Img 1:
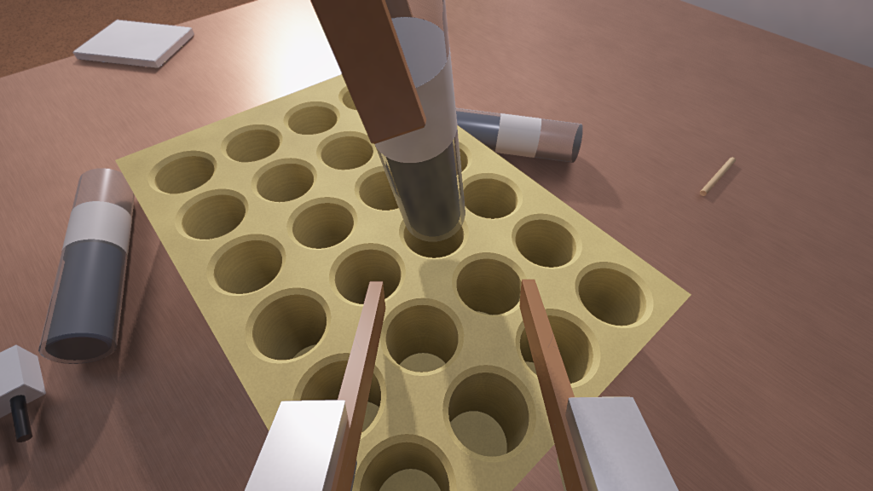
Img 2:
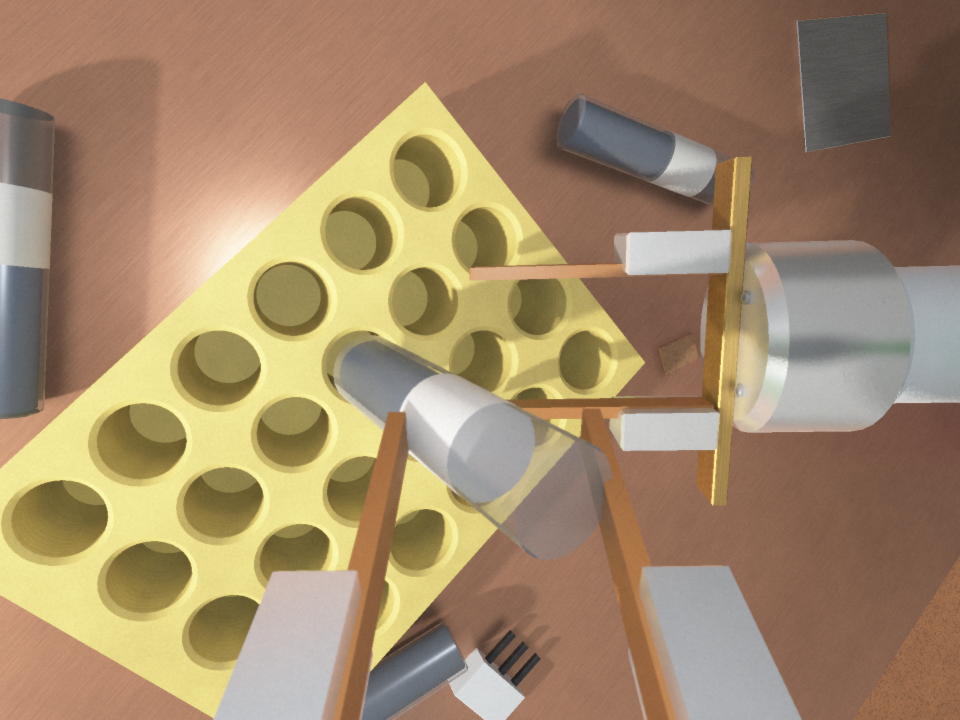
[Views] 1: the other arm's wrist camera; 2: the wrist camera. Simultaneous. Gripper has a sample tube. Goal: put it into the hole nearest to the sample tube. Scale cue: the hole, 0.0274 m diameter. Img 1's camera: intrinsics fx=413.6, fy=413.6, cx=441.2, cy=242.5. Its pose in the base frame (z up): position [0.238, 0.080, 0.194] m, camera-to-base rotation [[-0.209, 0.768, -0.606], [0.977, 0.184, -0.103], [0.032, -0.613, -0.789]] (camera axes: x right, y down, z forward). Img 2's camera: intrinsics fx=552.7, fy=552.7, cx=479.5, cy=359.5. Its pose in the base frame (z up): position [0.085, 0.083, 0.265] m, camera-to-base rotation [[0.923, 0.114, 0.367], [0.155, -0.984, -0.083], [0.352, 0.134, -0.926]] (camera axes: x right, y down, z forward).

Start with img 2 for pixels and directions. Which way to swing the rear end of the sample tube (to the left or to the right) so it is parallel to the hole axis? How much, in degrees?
Left, 13 degrees
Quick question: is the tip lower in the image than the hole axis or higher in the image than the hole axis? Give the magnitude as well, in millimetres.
Higher, 0.1 mm
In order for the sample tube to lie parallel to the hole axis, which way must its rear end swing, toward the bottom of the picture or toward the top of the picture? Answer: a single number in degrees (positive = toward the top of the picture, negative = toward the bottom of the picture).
7
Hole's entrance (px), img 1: x=433, y=230
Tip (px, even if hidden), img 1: x=434, y=214
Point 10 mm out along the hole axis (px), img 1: x=434, y=216
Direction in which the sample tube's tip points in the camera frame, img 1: [0.10, 0.43, 0.90]
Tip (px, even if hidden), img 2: x=367, y=369
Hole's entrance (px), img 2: x=363, y=365
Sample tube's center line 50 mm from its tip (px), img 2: x=431, y=412
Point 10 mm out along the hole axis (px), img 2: x=367, y=369
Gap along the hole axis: 10.8 mm
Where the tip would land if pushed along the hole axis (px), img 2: x=363, y=365
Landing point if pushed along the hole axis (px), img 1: x=434, y=230
